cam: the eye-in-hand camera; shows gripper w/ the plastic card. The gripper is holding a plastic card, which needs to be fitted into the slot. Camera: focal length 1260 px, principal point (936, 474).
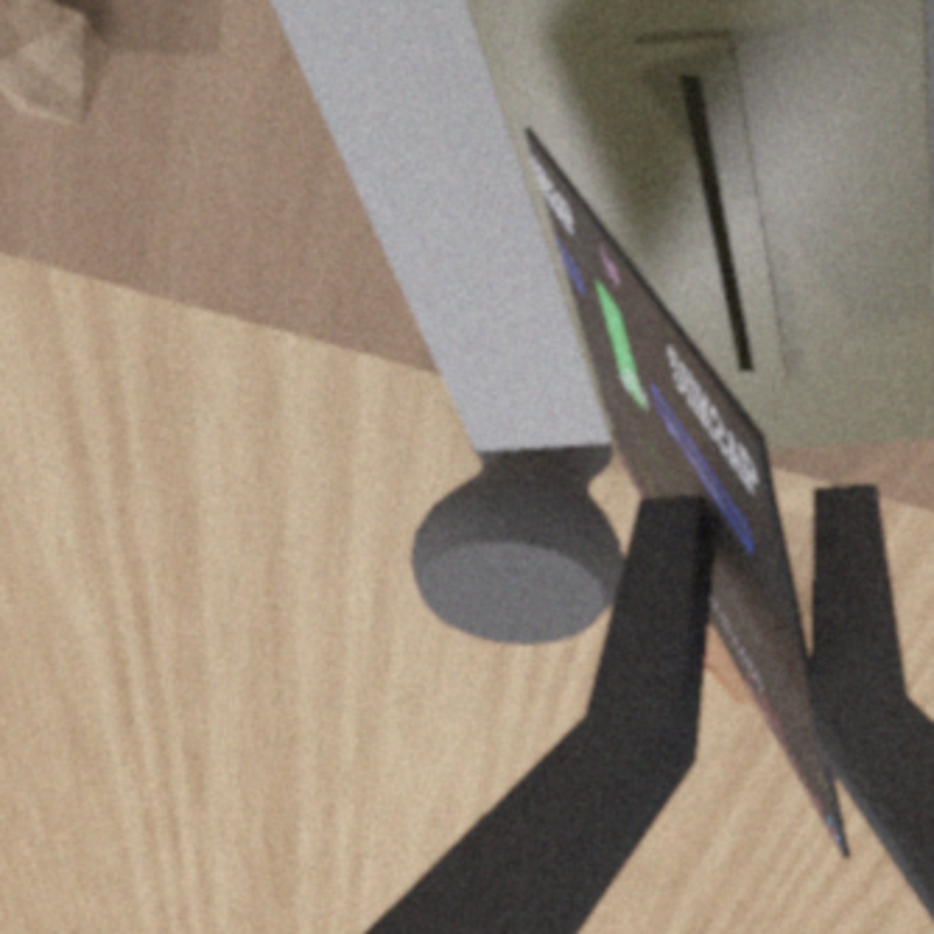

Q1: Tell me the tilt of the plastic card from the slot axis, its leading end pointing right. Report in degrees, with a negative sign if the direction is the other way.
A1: -19

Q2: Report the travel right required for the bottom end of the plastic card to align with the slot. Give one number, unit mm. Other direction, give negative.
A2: 19

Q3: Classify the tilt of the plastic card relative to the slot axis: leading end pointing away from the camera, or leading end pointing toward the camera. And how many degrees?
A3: 21° away

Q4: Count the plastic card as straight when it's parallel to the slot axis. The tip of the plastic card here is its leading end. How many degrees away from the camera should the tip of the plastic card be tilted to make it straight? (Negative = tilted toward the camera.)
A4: -21°
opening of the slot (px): (721, 240)
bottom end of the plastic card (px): (579, 309)
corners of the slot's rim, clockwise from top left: (679, 76), (699, 74), (755, 371), (739, 372)
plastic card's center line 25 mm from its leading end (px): (627, 386)
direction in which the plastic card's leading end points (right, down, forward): [-0.46, -0.49, 0.74]
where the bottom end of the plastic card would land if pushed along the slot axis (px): (590, 244)
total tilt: 28°
